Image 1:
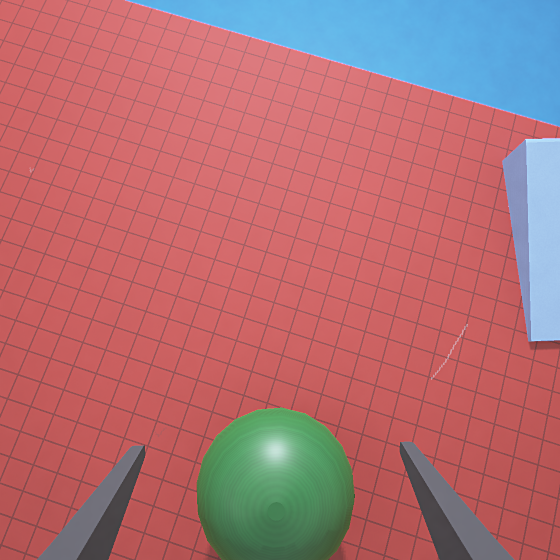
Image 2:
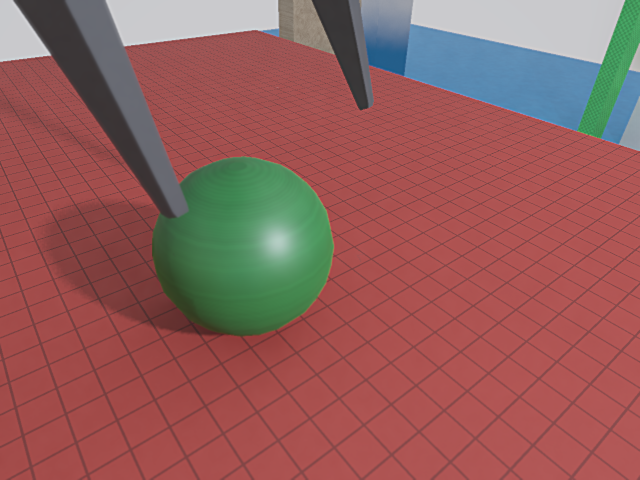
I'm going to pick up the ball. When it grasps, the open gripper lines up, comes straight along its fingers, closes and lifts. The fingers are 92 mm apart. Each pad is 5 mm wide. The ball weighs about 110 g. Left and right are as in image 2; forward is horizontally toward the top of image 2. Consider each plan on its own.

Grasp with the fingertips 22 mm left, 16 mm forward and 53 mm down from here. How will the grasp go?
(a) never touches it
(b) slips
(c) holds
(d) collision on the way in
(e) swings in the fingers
c

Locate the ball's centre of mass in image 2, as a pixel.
(245, 246)

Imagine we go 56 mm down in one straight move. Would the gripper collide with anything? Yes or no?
No
